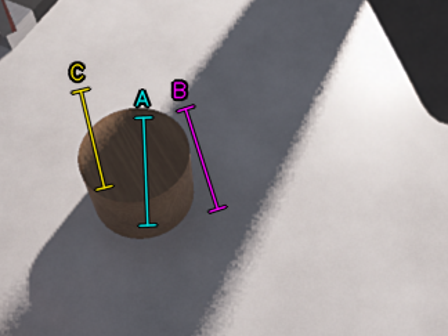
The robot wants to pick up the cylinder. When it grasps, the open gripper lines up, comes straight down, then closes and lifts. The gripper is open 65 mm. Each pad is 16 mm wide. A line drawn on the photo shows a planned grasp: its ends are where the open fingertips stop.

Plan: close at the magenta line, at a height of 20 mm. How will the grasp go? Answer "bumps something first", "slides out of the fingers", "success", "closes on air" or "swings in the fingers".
slides out of the fingers
